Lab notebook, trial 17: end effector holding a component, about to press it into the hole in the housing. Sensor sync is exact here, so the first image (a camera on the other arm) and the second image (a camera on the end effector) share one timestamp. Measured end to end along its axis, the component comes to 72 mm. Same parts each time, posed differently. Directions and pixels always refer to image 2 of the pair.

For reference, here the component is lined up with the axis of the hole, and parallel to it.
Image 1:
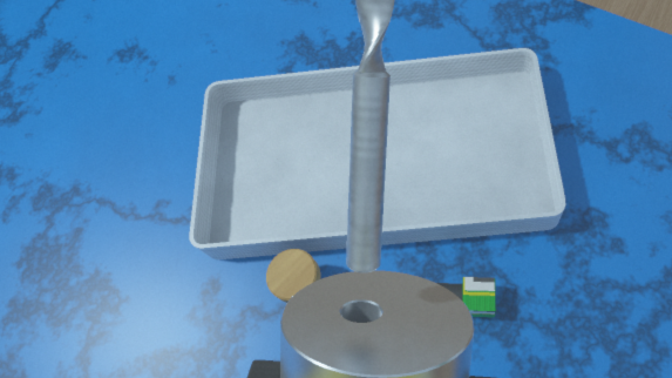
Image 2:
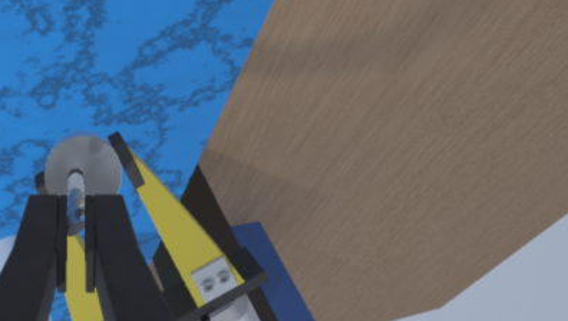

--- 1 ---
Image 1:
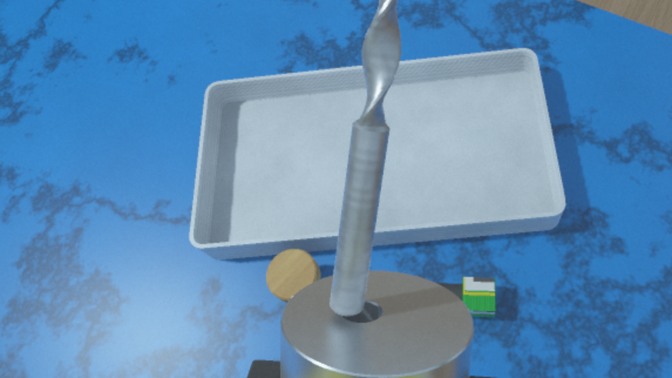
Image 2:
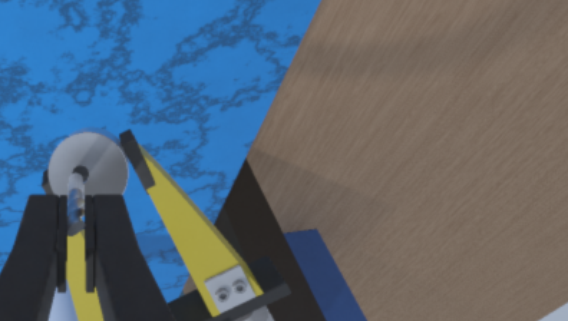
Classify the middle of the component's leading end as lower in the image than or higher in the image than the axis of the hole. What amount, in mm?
Lower, 2.1 mm
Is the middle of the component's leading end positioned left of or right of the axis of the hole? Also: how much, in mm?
Left, 1.7 mm
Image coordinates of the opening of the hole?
(80, 174)

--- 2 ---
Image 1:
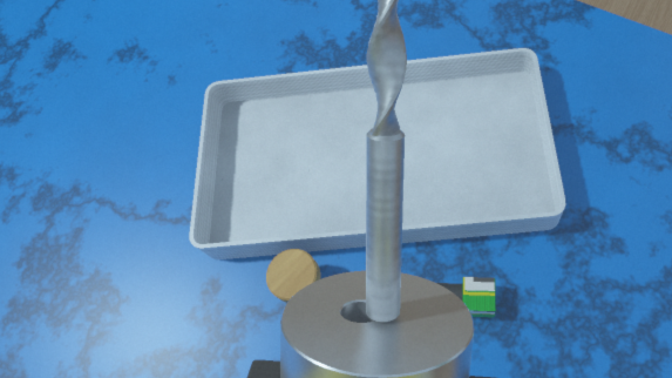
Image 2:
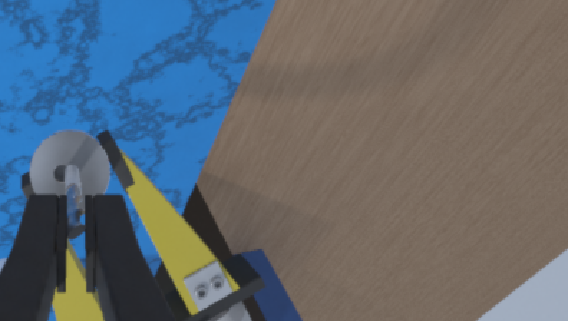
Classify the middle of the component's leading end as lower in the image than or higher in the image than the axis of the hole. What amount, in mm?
Higher, 0.8 mm
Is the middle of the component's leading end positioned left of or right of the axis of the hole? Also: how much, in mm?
Right, 3.8 mm
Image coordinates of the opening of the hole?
(62, 173)
